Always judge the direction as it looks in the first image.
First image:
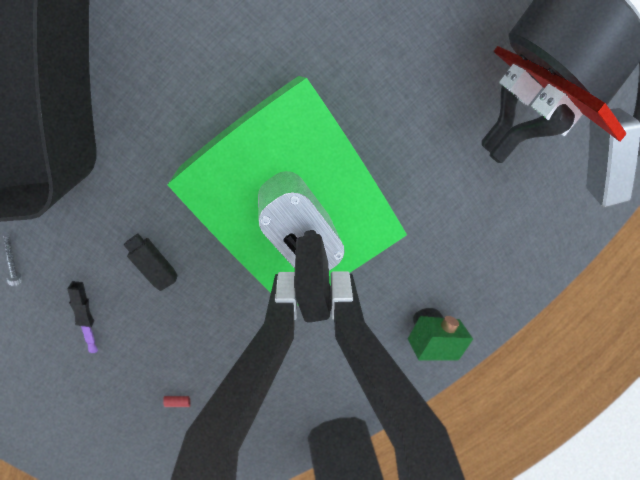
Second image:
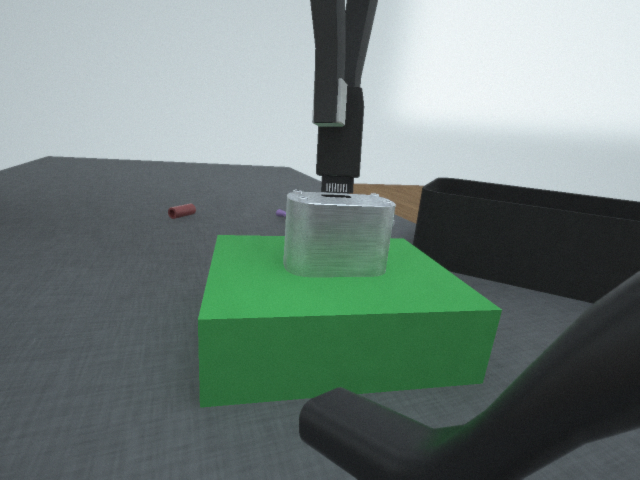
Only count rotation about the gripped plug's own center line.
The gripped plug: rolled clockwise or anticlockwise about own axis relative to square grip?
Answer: anticlockwise

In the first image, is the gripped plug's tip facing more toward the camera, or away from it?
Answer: away
